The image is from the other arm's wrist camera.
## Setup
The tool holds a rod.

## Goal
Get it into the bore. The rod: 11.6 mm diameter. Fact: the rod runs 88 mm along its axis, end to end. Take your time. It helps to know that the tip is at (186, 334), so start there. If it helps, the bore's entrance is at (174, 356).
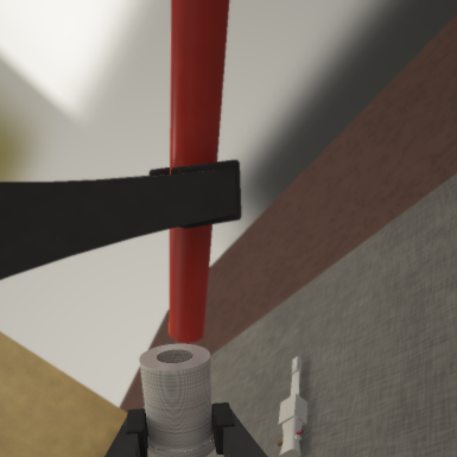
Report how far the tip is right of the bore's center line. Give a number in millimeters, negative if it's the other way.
4
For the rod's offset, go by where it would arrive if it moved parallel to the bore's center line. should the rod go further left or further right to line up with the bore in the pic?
further left
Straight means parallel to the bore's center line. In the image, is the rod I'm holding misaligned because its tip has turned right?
No
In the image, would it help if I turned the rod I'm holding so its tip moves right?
Yes
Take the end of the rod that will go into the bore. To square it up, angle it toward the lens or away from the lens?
Toward the lens
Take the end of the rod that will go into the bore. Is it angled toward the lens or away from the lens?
Away from the lens
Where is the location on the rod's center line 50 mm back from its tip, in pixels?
(193, 160)
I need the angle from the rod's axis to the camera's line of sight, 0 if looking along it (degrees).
56°
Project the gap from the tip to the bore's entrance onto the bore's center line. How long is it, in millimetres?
7 mm
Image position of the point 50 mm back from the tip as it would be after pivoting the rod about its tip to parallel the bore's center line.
(176, 154)
